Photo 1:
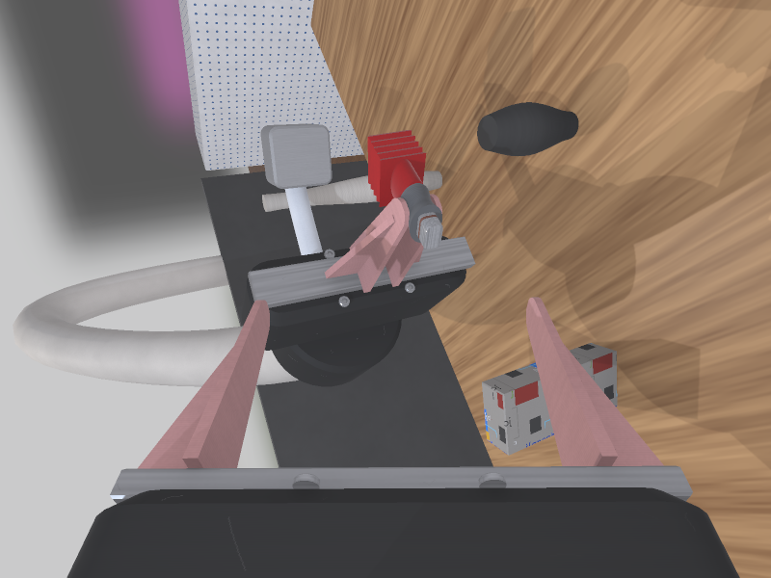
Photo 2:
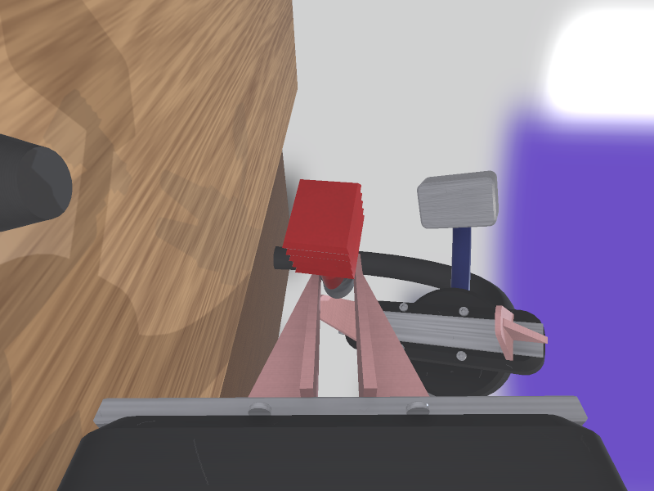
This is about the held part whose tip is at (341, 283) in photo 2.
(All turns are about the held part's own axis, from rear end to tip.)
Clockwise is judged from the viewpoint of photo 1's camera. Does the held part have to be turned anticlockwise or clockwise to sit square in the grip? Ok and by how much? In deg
10 degrees clockwise

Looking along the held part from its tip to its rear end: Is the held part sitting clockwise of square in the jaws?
No
